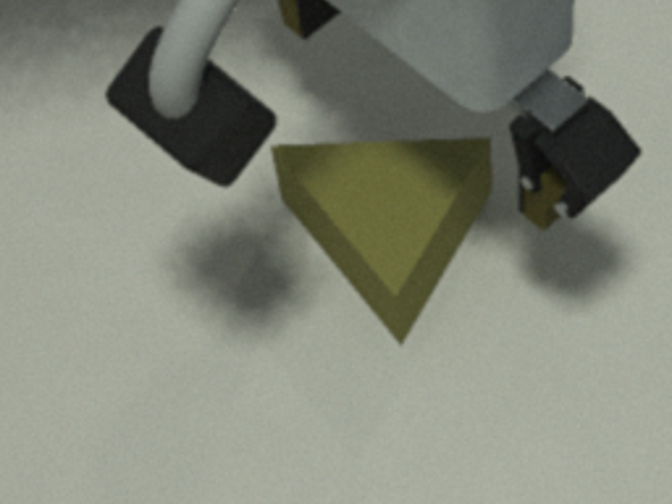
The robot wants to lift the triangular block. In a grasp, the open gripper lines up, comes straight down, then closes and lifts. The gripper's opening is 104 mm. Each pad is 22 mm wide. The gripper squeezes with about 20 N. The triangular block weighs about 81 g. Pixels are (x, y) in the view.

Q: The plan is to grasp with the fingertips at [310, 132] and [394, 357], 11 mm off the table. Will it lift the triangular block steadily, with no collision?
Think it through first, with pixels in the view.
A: Way in: clear.
The fingers overlap it by 23 mm from their tips.
Width at the pads: 74 mm
Once gripped, the pads press on it about 10° from head-on.
Weight: about 81 g
Center of mass: [388, 218], 16 mm horizontally from the middle of where it's gripped
The pads can hold that.
Answer: Yes.
